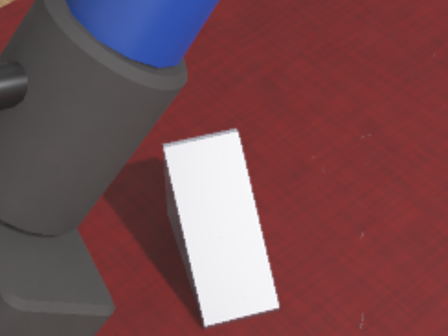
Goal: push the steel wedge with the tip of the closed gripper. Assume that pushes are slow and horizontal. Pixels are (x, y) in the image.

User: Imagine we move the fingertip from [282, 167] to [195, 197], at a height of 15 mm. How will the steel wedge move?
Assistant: It slides, and turns counterclockwise by about 35° (seen from above).
